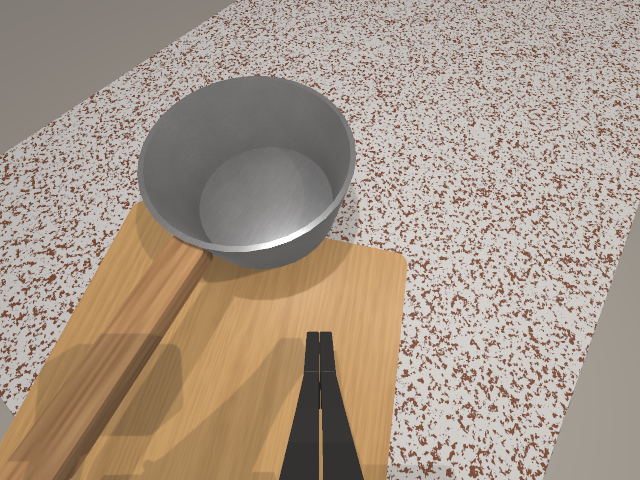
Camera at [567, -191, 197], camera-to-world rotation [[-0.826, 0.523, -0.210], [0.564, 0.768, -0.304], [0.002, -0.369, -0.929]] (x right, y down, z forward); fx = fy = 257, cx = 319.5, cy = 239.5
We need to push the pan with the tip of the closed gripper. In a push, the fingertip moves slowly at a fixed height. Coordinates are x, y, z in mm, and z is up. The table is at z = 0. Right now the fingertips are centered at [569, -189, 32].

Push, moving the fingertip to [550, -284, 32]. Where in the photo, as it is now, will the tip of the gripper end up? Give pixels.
[266, 213]

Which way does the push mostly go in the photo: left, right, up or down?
up

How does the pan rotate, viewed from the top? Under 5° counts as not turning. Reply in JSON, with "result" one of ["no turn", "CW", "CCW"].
{"result": "no turn"}

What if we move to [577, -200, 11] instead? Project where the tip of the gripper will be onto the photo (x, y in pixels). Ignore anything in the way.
[300, 338]

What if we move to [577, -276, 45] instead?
[233, 234]

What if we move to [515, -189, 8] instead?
[380, 300]

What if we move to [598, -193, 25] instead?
[275, 369]
